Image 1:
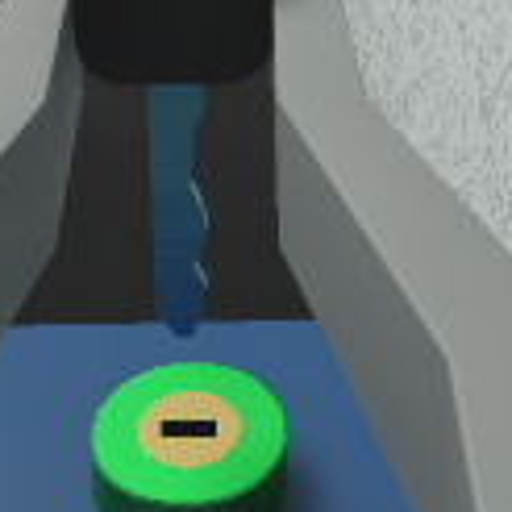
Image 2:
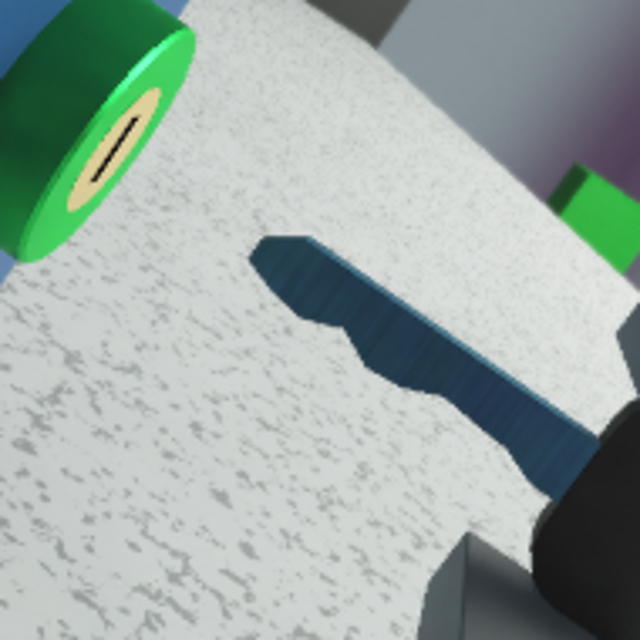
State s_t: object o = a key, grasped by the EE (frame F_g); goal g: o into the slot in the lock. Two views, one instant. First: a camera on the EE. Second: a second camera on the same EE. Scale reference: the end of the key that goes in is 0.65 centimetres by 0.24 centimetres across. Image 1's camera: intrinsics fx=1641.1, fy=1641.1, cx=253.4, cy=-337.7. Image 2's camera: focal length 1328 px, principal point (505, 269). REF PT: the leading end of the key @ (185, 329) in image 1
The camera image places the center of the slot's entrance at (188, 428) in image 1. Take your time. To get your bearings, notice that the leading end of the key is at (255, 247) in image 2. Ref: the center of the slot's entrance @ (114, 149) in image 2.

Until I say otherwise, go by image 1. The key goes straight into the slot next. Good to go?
Yes. It's lined up and straight, so guide it straight in.

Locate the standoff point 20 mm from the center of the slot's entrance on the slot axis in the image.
(183, 286)

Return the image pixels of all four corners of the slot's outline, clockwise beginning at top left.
(160, 421), (217, 420), (216, 436), (159, 437)

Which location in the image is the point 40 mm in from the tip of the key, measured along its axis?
(174, 24)

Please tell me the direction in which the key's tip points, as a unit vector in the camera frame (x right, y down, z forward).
[0.02, 0.96, 0.28]

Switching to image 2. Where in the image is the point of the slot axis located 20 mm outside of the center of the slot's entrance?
(314, 288)

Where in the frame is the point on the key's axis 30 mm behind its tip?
(546, 448)

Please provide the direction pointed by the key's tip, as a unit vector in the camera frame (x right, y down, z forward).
[-0.81, -0.57, -0.10]

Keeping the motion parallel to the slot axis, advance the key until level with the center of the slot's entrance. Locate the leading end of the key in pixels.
(113, 149)

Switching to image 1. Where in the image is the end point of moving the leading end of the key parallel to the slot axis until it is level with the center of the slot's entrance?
(188, 428)
